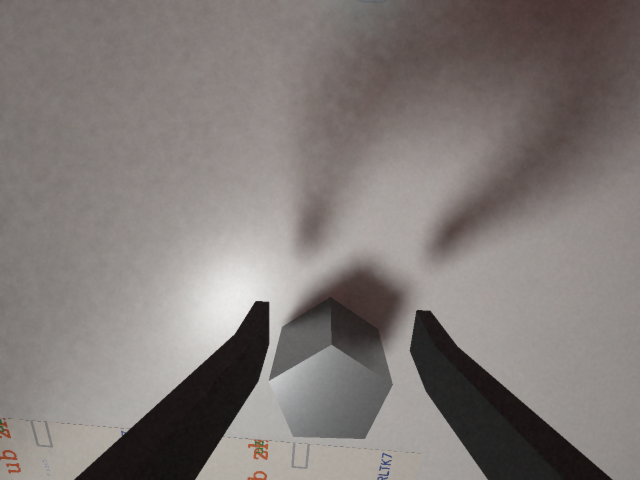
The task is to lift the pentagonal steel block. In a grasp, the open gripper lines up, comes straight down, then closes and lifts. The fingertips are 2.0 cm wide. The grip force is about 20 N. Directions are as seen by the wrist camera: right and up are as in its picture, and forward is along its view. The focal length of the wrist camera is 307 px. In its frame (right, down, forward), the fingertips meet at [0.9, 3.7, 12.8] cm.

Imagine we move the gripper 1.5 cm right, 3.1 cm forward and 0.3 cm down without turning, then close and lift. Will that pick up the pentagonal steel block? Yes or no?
No
